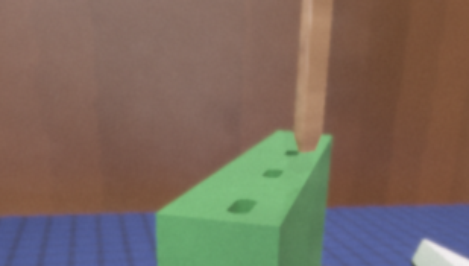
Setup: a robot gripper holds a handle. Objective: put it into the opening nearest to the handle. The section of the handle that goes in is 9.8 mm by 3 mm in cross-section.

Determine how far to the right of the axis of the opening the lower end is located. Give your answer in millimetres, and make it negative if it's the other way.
7.9
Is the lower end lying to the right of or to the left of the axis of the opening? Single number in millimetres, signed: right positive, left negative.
7.9
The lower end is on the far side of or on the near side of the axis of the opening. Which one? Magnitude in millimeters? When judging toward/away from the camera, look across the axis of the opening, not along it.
Near side, 5.5 mm
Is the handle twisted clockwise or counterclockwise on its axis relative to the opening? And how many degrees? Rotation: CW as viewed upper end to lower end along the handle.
Clockwise, 27°
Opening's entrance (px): (273, 173)
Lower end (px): (306, 151)
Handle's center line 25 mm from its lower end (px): (315, 35)
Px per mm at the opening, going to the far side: 0.8
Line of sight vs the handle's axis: 81°
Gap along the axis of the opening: 6.9 mm
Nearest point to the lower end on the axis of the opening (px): (274, 145)
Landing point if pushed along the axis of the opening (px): (304, 180)
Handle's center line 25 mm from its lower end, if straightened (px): (315, 35)
